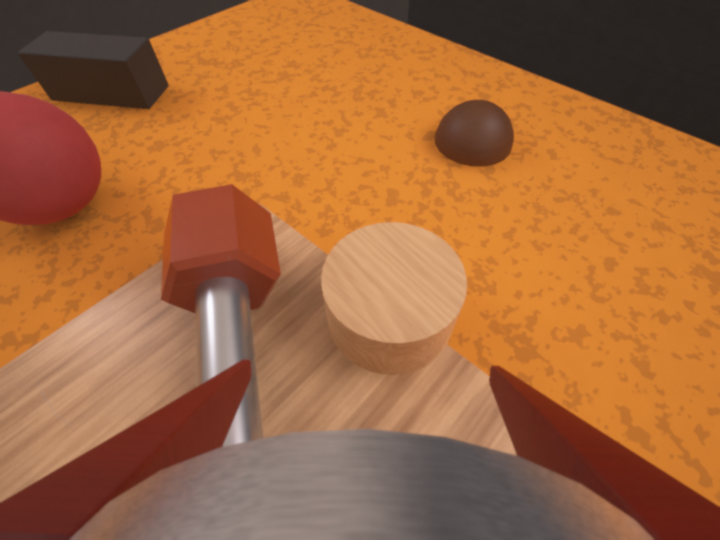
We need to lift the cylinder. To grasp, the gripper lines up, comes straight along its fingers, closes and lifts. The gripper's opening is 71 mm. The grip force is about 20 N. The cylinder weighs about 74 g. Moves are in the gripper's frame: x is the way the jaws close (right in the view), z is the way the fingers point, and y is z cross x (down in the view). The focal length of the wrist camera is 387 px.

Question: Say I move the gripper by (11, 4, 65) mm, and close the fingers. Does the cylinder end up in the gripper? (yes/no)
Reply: yes

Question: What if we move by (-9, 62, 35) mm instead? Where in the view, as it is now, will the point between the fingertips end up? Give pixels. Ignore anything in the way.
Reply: (347, 460)

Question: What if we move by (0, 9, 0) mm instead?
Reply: (368, 397)
